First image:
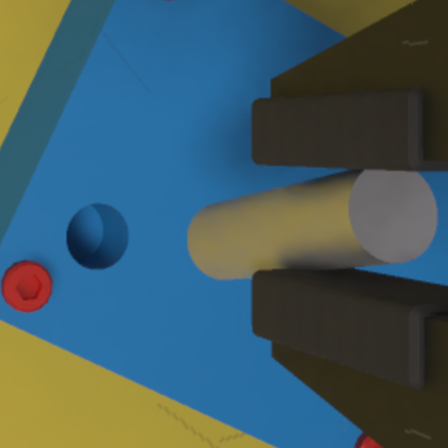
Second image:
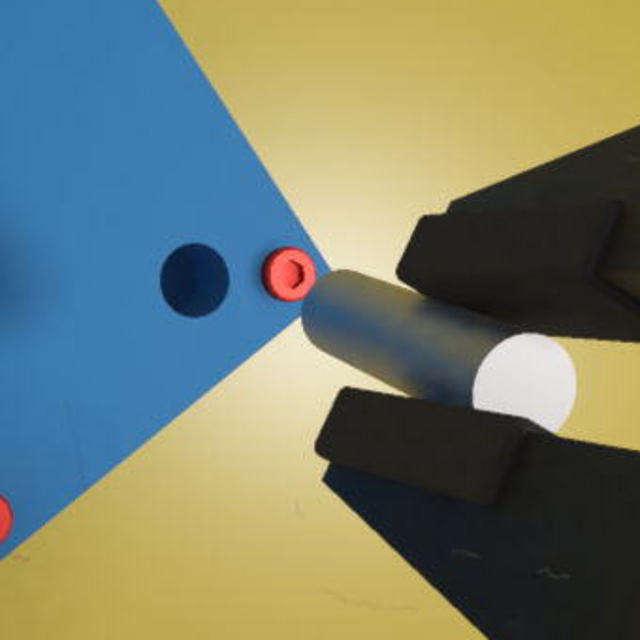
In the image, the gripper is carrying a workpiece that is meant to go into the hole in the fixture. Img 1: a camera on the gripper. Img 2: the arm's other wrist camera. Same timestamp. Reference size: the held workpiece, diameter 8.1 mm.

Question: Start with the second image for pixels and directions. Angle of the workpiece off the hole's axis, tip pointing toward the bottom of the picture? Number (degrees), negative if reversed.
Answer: -8
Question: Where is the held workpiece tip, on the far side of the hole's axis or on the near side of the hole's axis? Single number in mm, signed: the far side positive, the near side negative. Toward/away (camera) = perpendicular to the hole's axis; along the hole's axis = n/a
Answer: -1.0
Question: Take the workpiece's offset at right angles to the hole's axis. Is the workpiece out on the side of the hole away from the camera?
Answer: No
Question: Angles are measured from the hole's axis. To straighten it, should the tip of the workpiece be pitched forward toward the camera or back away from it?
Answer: The tip should be pitched forward toward the camera.
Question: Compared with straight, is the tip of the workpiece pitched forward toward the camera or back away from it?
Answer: The tip is pitched back away from the camera.
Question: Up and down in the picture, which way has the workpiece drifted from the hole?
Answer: Down
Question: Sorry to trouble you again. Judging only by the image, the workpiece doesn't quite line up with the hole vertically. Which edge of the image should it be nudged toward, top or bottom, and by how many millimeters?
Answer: Top, 2.4 mm
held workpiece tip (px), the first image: (222, 240)
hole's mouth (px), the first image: (97, 236)
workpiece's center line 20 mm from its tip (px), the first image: (319, 224)
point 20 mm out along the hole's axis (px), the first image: (152, 249)
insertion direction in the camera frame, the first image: [-0.31, 0.02, 0.95]
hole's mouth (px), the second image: (194, 280)
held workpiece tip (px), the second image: (341, 312)
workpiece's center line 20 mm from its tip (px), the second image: (445, 356)
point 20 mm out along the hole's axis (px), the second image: (264, 283)
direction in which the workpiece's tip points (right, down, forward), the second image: [-0.27, -0.12, 0.96]
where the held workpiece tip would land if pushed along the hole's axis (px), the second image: (185, 300)
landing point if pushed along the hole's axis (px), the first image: (97, 217)
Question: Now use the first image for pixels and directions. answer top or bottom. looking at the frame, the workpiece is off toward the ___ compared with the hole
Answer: top
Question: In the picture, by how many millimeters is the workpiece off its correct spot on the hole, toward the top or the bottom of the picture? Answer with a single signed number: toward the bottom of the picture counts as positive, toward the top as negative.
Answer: -2.6 mm
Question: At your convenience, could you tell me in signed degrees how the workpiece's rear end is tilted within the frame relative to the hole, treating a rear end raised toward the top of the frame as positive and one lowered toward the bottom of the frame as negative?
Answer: +9°
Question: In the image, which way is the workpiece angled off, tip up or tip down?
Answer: Tip down
